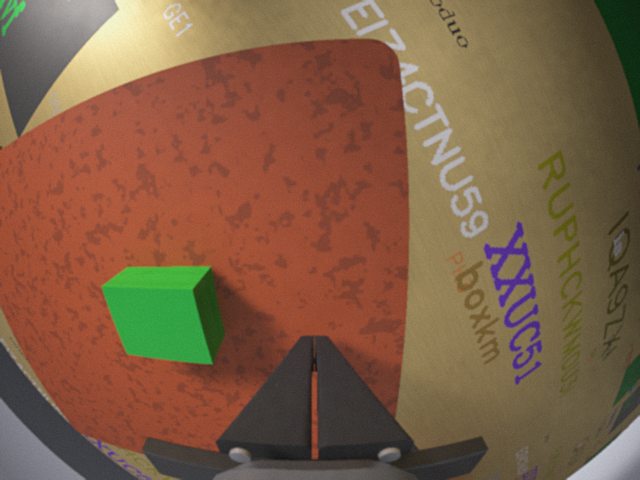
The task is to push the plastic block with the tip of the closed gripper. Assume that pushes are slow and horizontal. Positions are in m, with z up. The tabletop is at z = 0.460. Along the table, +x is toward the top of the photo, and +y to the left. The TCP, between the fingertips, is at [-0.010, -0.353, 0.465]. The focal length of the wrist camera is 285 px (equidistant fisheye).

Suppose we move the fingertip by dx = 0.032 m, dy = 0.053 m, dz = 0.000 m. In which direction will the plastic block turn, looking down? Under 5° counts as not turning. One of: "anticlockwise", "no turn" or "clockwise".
anticlockwise

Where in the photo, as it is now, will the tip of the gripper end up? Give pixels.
[187, 273]

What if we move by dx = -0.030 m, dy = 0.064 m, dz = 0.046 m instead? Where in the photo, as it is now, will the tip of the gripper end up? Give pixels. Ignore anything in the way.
[164, 447]

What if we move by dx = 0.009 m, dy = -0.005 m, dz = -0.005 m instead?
[325, 317]
